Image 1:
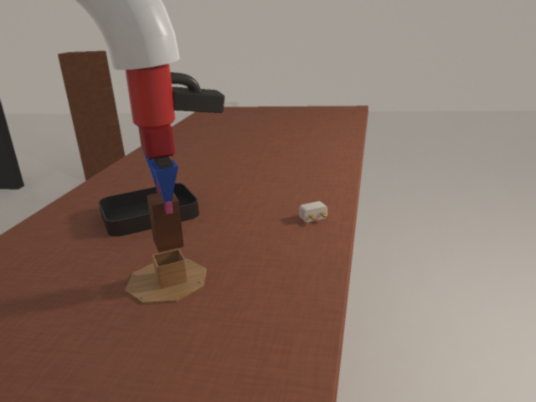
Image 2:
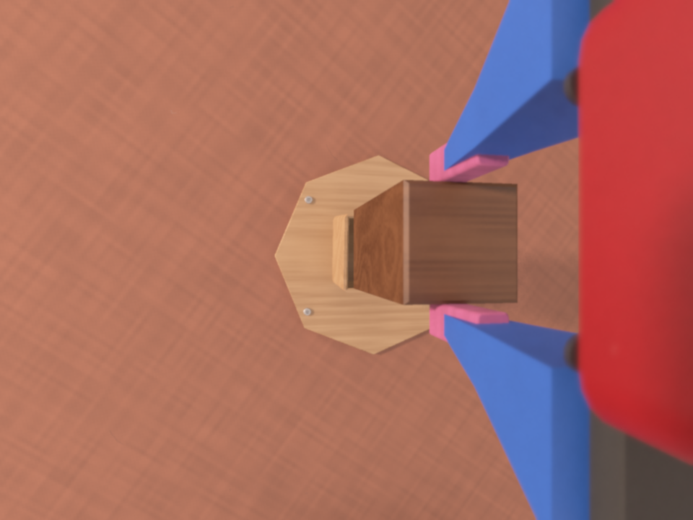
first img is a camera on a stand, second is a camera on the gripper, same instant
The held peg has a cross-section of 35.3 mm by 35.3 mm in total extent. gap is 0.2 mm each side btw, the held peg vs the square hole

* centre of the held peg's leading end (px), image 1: (168, 244)
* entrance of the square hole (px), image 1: (168, 257)
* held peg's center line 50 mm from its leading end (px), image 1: (164, 213)
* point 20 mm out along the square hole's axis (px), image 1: (166, 245)
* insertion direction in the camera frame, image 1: [0.05, 0.92, 0.39]
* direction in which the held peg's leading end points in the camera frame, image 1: [0.01, 0.89, 0.45]
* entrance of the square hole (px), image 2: (382, 253)
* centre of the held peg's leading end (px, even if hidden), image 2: (390, 249)
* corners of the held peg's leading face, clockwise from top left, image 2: (355, 213), (424, 214), (424, 284), (355, 285)
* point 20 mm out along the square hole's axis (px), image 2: (394, 256)
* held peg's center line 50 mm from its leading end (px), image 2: (432, 245)
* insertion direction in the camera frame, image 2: [-0.19, -0.08, 0.98]
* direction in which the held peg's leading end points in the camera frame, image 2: [-0.18, 0.00, 0.98]
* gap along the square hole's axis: 22 mm
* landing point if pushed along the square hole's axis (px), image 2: (377, 247)
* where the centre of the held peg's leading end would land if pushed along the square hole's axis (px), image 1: (170, 258)

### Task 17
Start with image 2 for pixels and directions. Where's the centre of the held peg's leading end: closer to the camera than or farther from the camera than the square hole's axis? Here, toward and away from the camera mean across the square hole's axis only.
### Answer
closer

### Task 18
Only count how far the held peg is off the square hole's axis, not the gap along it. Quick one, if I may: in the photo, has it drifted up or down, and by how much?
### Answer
Up, 3 mm

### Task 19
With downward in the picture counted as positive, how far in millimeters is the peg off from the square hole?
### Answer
-3 mm

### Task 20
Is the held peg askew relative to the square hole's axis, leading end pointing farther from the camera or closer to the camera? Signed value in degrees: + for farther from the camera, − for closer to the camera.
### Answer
1

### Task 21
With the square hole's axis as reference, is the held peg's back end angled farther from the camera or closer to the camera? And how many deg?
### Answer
closer, 1°

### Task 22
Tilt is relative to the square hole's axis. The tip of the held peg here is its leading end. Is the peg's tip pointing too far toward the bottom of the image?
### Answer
Yes

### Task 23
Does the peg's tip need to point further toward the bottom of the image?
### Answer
No

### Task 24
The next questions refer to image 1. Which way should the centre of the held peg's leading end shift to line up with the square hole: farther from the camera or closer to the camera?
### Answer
farther

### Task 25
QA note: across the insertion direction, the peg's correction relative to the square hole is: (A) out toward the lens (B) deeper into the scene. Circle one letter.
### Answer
B
